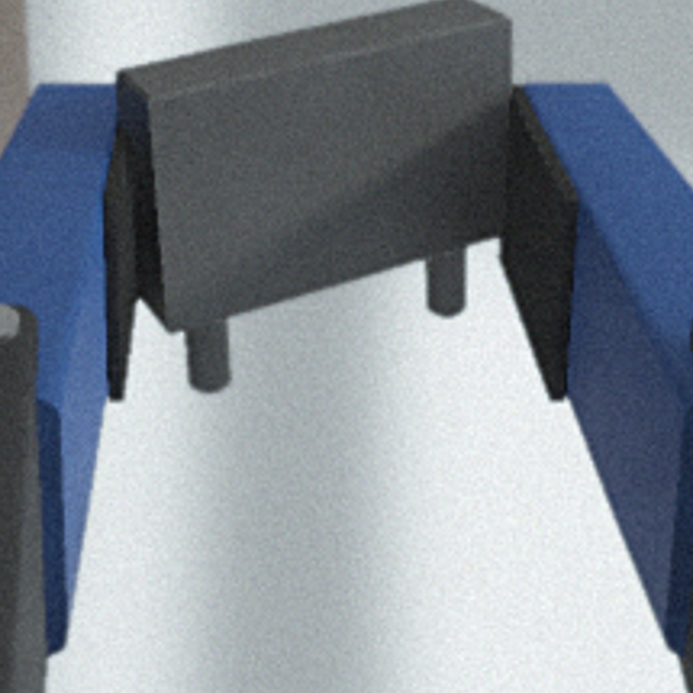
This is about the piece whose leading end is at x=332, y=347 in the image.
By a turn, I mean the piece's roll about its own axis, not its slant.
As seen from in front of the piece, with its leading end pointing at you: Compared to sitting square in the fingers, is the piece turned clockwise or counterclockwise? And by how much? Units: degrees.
25° clockwise
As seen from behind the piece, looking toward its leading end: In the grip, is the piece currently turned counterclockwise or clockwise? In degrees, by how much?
25° counterclockwise
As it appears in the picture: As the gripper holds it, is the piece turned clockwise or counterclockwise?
Counterclockwise
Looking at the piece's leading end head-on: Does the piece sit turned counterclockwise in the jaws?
No
